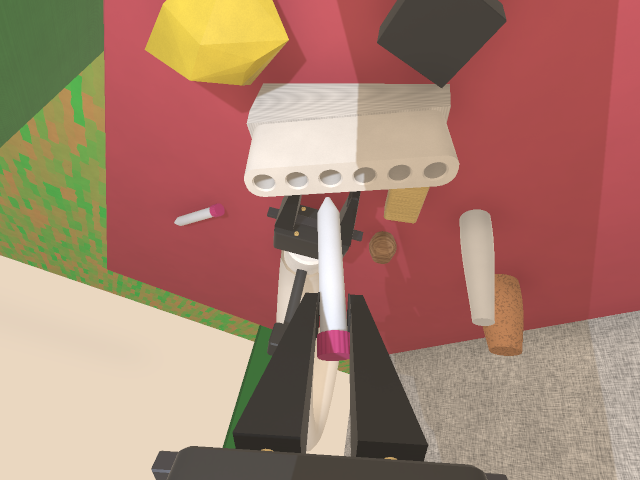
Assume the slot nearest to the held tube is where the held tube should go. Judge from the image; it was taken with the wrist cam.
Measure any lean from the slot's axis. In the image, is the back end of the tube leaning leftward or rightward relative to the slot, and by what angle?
Rightward, 2°
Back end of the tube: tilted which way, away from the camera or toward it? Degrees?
Away from the camera, 2°
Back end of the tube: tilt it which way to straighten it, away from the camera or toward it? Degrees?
Toward the camera, 2°
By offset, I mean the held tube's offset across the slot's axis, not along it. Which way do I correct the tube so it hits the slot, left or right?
right
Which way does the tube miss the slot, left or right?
left
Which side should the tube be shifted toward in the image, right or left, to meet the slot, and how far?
Right, 1.9 mm
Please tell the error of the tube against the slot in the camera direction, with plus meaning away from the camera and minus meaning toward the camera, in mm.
-5.2 mm
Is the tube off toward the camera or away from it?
toward
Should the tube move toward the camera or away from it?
away
